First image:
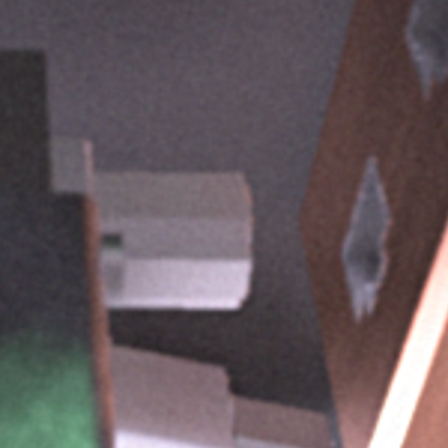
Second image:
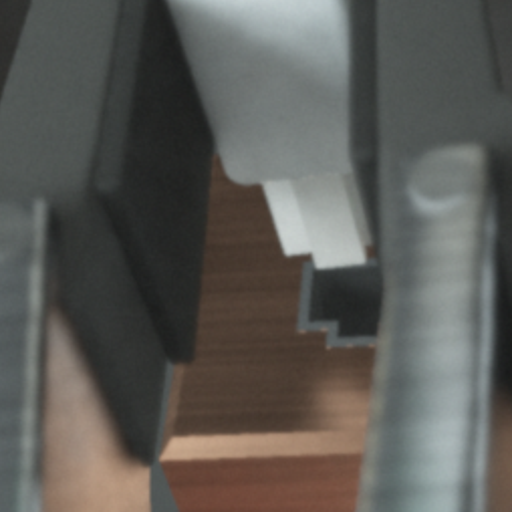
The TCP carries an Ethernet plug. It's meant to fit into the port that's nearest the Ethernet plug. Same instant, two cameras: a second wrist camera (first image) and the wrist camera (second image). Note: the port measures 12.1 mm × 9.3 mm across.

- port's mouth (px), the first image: (365, 237)
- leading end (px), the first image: (242, 240)
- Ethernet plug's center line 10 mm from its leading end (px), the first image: (140, 239)
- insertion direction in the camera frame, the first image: [1.00, 0.04, 0.04]
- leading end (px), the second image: (342, 225)
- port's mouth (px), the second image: (364, 292)
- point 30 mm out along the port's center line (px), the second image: (322, 102)
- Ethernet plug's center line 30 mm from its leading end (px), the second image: (282, 17)
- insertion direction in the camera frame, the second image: [0.14, 0.77, 0.63]
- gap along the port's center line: 11.9 mm
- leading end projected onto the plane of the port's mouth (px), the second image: (358, 295)
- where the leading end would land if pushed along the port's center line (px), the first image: (364, 245)

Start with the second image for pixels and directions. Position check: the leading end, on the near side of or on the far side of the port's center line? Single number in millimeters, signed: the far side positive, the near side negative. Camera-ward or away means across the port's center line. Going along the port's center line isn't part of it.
-0.2

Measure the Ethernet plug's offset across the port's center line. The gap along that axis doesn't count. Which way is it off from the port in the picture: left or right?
Left

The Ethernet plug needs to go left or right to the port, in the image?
Right

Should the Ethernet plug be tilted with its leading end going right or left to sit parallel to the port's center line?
left

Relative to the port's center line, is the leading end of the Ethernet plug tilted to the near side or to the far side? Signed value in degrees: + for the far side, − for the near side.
0

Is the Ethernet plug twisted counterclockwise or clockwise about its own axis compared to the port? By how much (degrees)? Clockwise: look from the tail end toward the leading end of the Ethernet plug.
counterclockwise, 3°

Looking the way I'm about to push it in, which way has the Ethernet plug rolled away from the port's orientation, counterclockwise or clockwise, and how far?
Counterclockwise, 3°.

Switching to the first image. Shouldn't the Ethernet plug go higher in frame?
Yes
